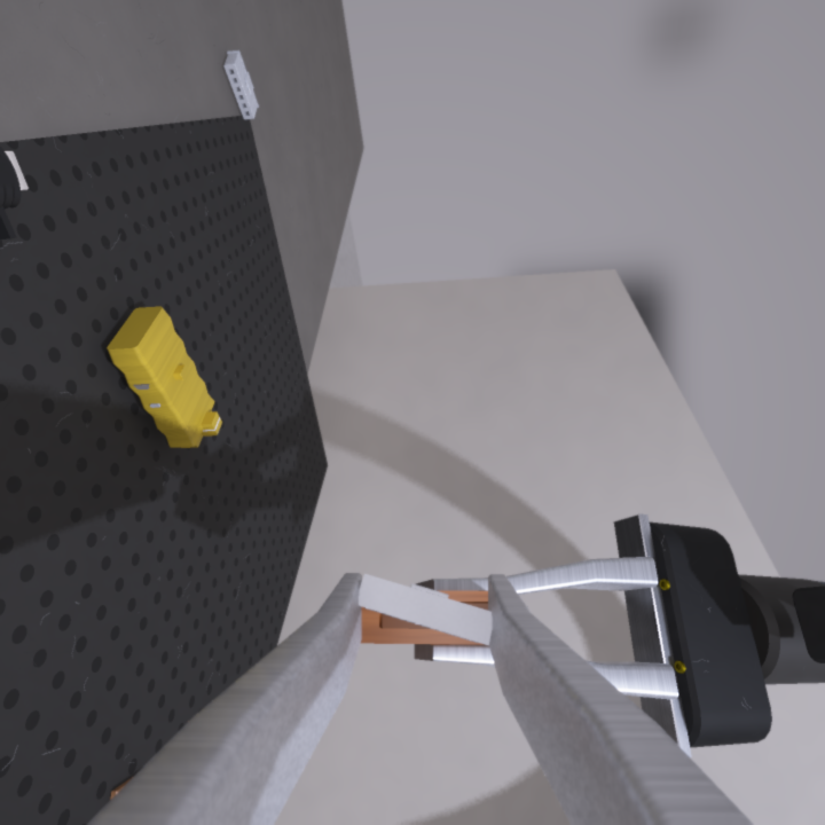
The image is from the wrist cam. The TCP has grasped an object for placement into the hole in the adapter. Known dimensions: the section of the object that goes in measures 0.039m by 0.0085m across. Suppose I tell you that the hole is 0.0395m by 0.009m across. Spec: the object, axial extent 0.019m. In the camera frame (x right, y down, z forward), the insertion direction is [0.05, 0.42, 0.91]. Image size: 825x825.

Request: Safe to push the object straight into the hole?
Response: No. Swing the object's tail end 3° to the left, pivoting on its leading end. Turn it 15° anticlockwise, as seen from its tail end. Move the object 3 mm to the right. Then guide it straight in.
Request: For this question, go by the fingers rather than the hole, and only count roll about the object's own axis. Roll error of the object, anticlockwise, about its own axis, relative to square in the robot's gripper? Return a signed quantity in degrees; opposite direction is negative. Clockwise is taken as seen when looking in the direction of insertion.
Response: -15
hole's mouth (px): x=435, y=615
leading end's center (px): x=424, y=612
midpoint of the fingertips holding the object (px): x=424, y=608
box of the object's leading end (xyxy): [364, 582, 485, 643]
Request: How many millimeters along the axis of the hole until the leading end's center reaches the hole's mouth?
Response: Can't tell exactly when looking along the axis: roughly 5 to 25 mm. A side view would help.
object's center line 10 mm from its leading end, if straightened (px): x=423, y=610
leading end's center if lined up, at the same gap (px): x=434, y=613
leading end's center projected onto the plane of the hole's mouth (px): x=426, y=613
